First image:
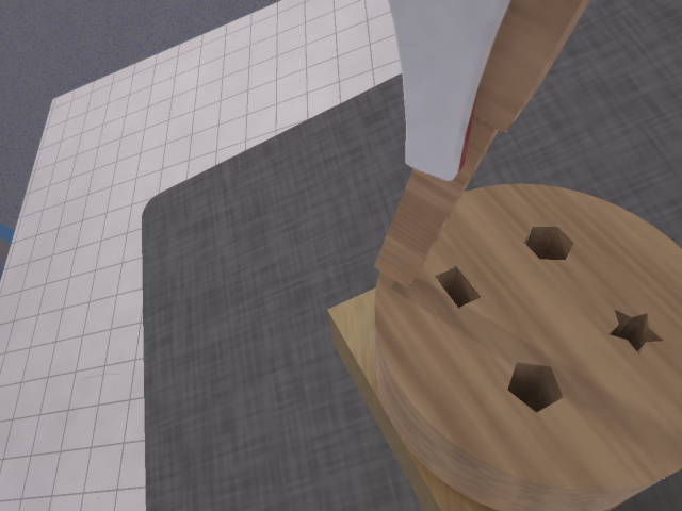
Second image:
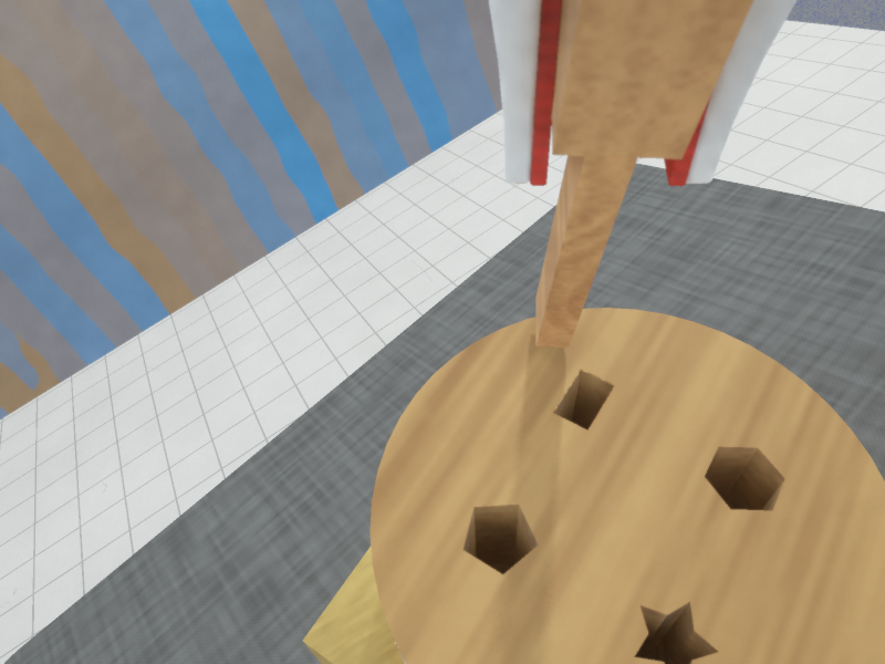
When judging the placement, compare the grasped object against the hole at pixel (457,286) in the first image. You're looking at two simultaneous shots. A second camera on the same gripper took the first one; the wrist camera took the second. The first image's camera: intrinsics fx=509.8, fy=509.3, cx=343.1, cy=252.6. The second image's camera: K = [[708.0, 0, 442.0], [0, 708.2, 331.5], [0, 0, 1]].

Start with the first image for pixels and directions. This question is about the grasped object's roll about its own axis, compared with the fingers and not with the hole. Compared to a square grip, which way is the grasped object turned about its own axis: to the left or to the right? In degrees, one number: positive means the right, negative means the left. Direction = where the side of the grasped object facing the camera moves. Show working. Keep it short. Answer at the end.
Across its tip, its midline runs from (379, 258) to (413, 280)
Square in the fingers, that would run from (379, 258) to (413, 280)
So it's rolled about 0°
Final answer: 0
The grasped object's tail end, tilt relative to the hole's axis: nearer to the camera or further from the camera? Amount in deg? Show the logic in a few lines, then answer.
If it were straight, the grasped object would be seen about 35° from end-on
It's seen about 34° from end-on
Its tail end leans 35 - 34 = 1° nearer to the camera, so its tip points further from the camera
Final answer: Nearer, 1°
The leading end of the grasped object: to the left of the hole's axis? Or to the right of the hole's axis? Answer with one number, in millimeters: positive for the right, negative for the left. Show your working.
Tip at (396, 269), hole at (457, 286)
Gap along the axis ≈ 2.7 mm
Pushed straight in, it lands at (396, 276)
Its miss has a component of 62.2 px to the left
Scale that way ≈ 4.66 px/mm
Offset = 62.2 / 4.66 = 13.3 mm
Final answer: -13.3
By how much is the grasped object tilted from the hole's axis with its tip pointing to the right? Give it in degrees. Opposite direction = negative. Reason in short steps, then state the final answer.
Tip at (396, 269)
50 mm back along its center line: (486, 81)
If it were straight, that would be at (407, 59)
The difference has a component of 81.7 px to the right
At about 7.47 px/mm, that's 81.7 / 7.47 = 10.9 mm
Its tail end leans asin(10.9 / 50) = 13° that way, so its tip points to the left
Final answer: -13
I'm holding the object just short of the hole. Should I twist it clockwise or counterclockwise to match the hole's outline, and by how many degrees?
Clockwise, 30 degrees.
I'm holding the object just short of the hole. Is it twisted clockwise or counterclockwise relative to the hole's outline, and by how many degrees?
Counterclockwise, 30 degrees.
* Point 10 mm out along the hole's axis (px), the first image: (463, 258)
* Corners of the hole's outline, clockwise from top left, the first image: (434, 276), (456, 266), (481, 296), (458, 307)
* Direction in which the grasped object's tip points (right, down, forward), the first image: [-0.15, 0.53, 0.83]
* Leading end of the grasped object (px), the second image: (552, 322)
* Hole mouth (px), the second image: (584, 398)
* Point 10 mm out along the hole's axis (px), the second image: (592, 361)
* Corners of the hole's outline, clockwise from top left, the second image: (581, 369), (614, 385), (587, 429), (553, 412)
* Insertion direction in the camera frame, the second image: [0.05, 0.60, 0.80]
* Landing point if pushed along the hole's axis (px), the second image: (550, 332)
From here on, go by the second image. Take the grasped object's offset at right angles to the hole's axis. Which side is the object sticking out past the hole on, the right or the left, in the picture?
left
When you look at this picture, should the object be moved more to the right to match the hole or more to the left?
right
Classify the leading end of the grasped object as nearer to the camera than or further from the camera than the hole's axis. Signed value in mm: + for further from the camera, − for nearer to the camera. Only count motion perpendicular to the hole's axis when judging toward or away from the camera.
11.5
